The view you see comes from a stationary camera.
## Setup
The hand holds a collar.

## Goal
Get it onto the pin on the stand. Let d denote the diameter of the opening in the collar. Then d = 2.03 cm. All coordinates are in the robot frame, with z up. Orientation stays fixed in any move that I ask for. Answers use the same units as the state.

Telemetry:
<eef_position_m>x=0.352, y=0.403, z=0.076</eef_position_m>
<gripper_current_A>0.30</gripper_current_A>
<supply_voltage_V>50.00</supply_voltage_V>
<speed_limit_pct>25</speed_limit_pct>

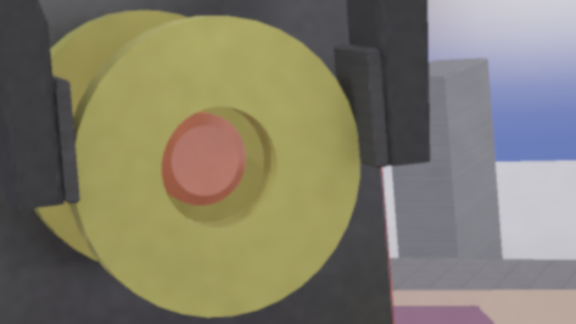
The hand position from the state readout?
x=0.352, y=0.403, z=0.076
